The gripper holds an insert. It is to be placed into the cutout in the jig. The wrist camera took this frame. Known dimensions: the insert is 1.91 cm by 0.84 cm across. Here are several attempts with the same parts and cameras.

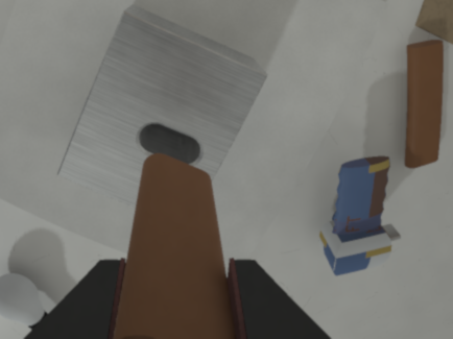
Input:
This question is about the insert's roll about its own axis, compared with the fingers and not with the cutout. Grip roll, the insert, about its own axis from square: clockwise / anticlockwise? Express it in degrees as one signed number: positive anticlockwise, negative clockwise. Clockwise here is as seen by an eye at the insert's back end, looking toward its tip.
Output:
-25
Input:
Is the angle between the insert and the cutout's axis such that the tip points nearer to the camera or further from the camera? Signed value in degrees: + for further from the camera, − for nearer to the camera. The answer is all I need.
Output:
0
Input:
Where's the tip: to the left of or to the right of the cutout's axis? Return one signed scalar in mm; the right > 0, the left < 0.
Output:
2
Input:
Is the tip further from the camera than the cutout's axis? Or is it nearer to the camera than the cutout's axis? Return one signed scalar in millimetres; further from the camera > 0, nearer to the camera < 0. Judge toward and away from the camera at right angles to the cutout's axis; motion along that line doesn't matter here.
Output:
-5
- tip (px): (177, 175)

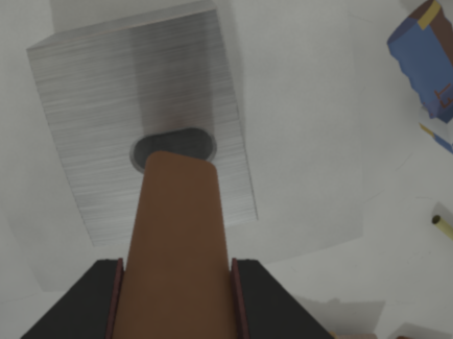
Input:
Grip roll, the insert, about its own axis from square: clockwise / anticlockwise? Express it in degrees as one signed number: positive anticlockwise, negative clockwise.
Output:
-15
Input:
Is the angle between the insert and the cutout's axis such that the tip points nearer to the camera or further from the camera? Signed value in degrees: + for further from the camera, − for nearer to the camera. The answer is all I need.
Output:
-2
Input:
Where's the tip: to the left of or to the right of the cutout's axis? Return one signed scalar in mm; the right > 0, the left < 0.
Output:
2
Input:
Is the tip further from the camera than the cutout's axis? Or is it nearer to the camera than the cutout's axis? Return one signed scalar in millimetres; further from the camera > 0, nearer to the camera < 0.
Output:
3
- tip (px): (181, 169)

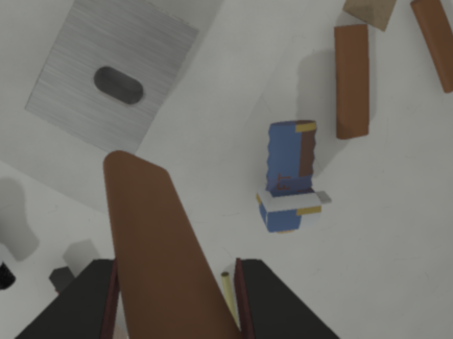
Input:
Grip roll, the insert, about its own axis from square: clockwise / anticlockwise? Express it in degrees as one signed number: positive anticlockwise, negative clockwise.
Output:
-32
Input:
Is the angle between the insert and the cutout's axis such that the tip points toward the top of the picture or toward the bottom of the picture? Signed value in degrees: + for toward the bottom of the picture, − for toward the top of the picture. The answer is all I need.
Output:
-6
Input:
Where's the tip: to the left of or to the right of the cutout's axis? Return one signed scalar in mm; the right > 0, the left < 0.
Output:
11
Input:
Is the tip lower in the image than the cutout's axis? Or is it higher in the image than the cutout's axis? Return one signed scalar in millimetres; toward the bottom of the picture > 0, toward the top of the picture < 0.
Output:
10
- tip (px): (136, 172)

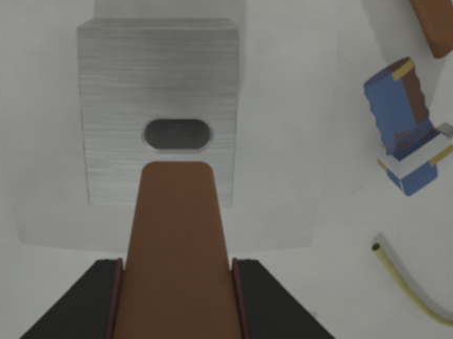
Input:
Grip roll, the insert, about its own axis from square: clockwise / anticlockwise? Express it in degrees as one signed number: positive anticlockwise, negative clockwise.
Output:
0
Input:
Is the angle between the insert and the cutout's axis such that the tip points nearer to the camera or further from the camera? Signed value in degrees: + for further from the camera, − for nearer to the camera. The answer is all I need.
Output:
0
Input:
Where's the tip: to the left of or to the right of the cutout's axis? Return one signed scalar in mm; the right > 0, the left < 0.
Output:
0
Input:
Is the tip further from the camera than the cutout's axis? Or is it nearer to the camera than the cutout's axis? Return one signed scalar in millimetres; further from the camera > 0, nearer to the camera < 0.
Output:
0
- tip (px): (177, 175)

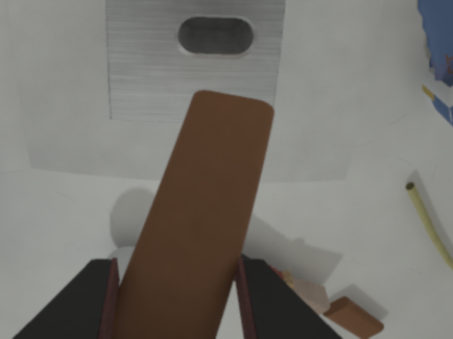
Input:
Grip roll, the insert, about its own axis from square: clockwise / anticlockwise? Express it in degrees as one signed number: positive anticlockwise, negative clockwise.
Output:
5
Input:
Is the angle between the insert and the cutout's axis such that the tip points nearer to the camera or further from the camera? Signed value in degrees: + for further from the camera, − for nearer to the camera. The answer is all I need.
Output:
-25
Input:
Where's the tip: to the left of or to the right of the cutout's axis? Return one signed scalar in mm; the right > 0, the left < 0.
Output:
1
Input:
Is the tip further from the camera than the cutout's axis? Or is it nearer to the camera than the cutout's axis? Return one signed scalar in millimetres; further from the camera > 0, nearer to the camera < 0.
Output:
8
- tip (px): (233, 105)

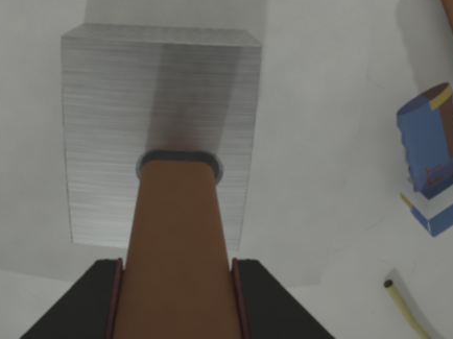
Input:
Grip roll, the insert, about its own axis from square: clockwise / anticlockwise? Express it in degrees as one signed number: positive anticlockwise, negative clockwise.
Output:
-2
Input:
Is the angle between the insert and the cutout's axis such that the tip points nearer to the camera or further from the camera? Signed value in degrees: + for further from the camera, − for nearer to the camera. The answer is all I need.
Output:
0
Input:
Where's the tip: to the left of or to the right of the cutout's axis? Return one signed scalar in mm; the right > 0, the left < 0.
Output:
-1
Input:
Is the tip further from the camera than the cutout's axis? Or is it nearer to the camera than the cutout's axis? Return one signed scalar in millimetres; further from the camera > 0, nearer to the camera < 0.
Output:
0
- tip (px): (177, 175)

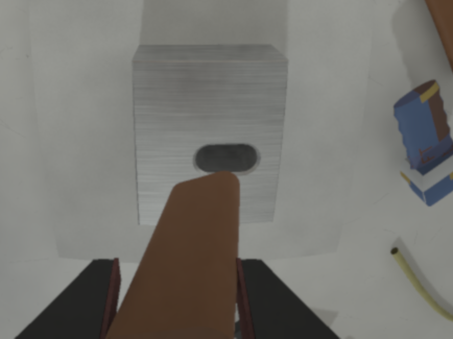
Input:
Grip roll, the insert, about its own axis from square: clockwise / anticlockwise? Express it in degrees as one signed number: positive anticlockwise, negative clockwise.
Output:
19
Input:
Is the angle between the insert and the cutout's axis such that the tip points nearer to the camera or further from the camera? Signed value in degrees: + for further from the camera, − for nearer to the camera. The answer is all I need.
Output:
9
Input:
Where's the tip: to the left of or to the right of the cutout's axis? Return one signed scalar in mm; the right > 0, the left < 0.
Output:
-8
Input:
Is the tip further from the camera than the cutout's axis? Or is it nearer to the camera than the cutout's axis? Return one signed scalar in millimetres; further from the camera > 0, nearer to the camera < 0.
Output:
-9
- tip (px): (205, 190)

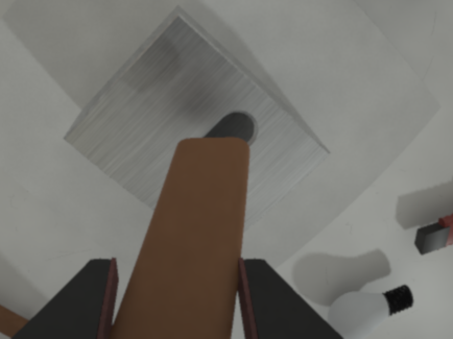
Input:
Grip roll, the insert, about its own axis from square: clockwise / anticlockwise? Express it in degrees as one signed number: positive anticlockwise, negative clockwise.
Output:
8
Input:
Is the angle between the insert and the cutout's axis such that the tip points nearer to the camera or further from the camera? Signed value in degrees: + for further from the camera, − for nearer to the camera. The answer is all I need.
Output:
-9
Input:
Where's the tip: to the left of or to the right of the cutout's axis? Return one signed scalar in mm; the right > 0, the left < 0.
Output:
-3
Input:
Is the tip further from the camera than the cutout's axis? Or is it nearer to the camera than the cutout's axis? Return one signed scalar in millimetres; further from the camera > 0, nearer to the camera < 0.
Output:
-5
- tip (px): (212, 151)
